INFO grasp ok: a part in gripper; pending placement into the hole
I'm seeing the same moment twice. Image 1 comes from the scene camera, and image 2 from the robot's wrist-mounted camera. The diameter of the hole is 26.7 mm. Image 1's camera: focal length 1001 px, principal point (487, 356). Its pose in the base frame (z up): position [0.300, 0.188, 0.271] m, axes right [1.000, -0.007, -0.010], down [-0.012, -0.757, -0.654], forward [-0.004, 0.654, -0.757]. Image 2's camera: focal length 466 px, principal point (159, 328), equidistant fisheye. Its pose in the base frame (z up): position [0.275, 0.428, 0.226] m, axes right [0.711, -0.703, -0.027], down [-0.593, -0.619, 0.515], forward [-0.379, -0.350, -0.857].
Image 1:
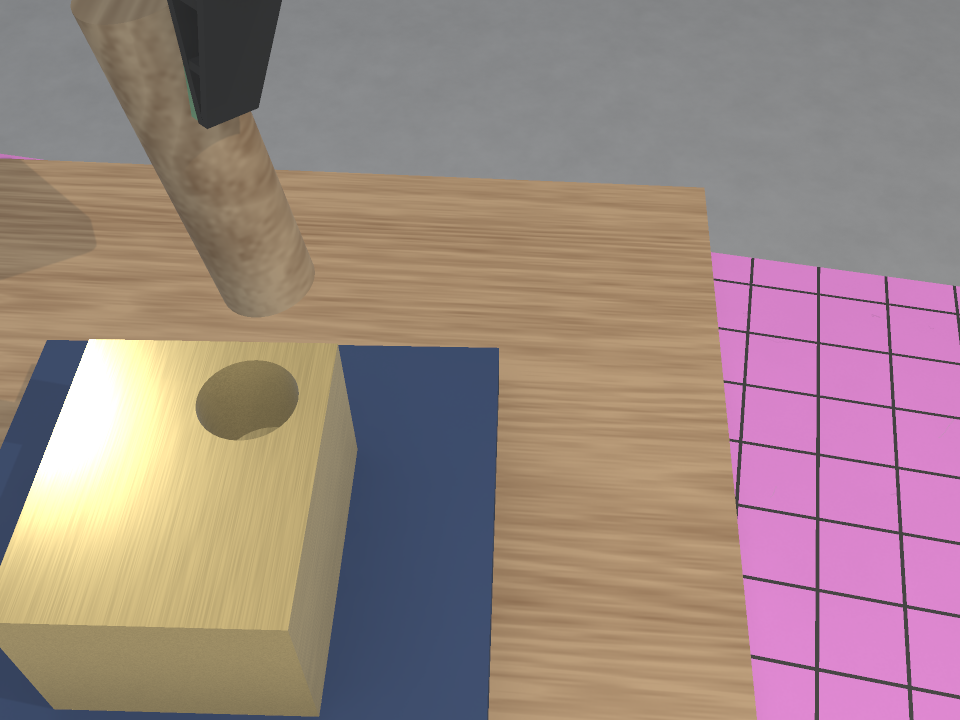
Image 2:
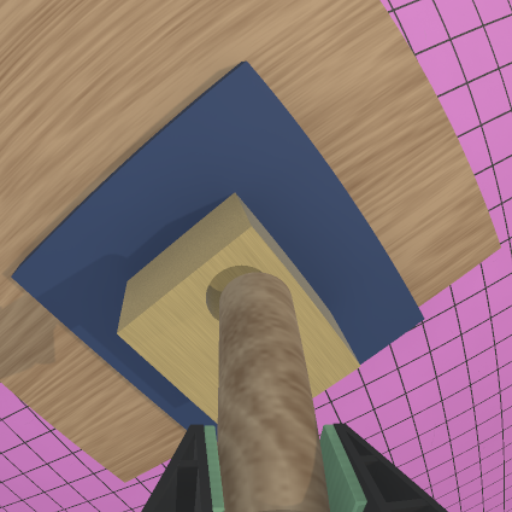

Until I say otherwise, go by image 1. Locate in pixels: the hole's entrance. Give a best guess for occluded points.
(247, 399)
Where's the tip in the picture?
(268, 281)
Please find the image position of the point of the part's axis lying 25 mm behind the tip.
(233, 205)
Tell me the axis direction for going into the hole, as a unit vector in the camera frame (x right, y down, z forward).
[0.01, 0.65, 0.76]
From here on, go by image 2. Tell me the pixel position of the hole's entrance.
(239, 297)
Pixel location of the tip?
(255, 304)
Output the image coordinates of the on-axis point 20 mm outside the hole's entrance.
(246, 323)
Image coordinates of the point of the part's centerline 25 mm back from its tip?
(261, 356)
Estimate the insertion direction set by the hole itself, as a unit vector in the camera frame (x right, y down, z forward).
[0.03, -0.52, 0.86]
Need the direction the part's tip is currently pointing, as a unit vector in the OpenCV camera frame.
[0.11, -0.61, 0.79]
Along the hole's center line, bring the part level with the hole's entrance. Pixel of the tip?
(242, 262)
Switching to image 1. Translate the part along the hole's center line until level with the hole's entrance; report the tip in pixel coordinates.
(290, 368)
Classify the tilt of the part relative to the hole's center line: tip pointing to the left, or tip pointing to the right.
right
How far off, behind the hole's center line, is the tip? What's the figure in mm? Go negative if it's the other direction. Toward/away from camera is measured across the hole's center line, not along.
6.5
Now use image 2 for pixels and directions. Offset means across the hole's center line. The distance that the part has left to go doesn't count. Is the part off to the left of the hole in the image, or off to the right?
It's off to the right.
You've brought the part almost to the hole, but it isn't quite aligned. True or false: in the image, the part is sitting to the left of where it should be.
False
